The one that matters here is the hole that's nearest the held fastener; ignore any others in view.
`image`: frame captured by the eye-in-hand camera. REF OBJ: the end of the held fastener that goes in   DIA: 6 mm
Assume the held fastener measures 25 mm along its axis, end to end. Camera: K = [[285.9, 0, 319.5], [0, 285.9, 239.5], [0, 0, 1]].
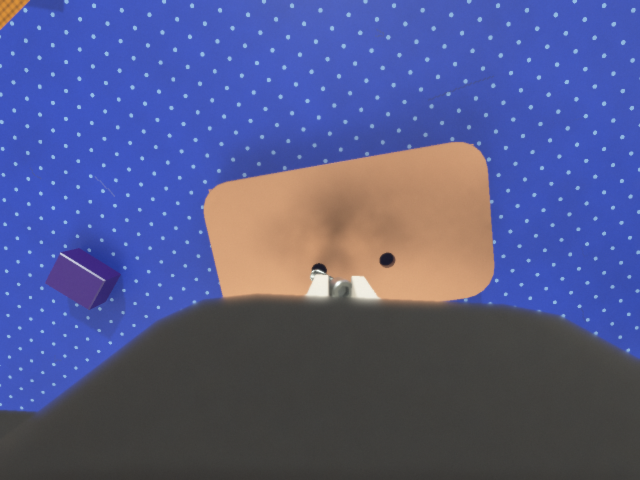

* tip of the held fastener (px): [315, 275]
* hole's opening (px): [319, 270]
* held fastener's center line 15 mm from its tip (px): [331, 285]
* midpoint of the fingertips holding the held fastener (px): [339, 293]
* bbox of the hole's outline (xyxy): [311, 263, 326, 278]
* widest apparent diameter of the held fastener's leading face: 13 px
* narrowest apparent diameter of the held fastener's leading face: 11 px
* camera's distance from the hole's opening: 13.9 cm
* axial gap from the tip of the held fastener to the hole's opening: 9.2 mm
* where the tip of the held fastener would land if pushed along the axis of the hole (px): [316, 270]
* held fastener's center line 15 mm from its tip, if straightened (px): [314, 286]

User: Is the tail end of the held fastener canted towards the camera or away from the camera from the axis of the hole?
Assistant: towards

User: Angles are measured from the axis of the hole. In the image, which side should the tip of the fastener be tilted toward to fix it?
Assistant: Right

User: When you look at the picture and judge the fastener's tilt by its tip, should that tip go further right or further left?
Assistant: The tip should go further right.

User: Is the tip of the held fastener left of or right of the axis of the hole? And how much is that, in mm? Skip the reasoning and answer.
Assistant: 1.2 mm left
